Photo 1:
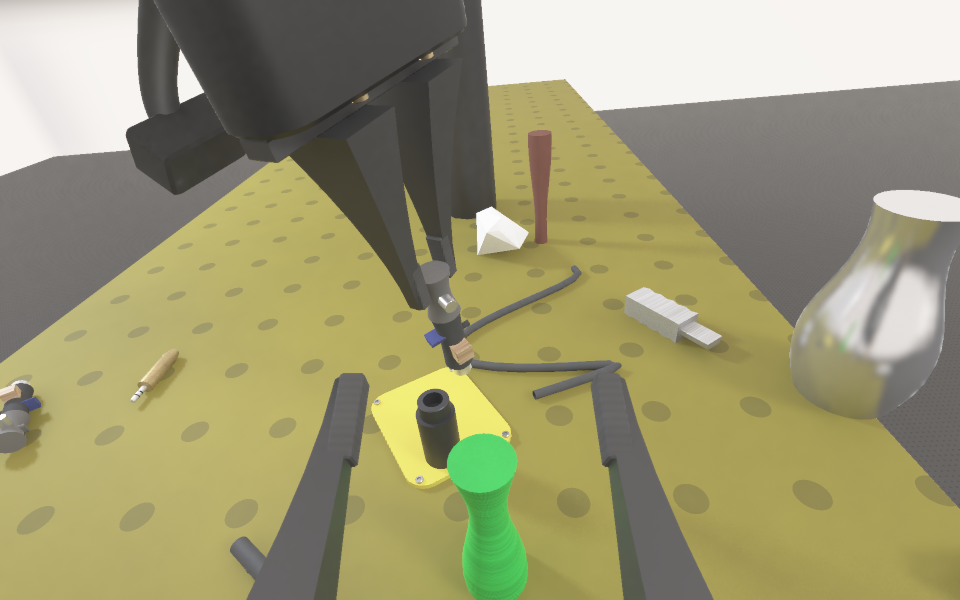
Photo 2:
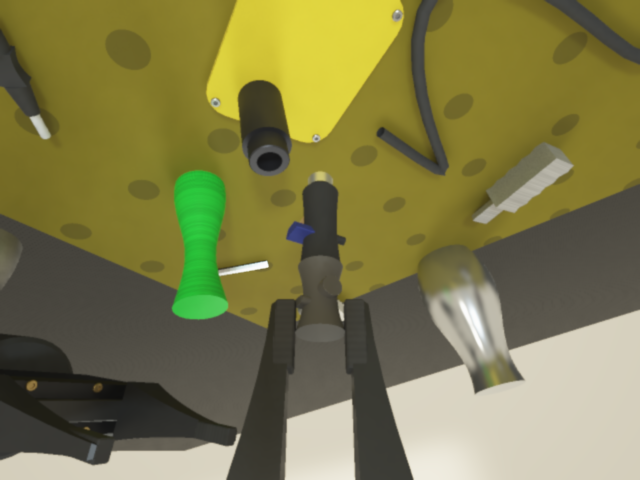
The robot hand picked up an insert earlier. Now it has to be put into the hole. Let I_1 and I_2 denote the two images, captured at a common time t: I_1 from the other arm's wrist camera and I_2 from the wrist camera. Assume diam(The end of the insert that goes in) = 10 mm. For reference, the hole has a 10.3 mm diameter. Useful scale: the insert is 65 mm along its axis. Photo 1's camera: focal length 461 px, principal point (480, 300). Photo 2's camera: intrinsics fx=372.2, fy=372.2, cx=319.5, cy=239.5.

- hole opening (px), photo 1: (432, 399)
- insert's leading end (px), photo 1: (462, 368)
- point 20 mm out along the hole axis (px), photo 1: (427, 369)
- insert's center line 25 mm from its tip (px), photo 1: (451, 335)
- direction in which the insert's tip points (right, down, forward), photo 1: [0.17, 0.73, 0.67]
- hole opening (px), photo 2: (269, 161)
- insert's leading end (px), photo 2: (320, 180)
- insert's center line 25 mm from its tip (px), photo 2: (320, 229)
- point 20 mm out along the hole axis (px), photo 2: (275, 199)
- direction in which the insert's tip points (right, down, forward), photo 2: [0.00, -0.82, 0.57]
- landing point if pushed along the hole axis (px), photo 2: (317, 167)
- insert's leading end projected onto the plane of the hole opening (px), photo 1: (463, 378)

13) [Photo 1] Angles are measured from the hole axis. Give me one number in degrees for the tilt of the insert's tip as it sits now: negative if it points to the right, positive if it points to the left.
-7°

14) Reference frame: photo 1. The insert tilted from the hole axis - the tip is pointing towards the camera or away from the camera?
away

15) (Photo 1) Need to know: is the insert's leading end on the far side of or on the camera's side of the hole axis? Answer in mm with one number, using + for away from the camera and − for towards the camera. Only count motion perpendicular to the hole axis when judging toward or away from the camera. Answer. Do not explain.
10.8
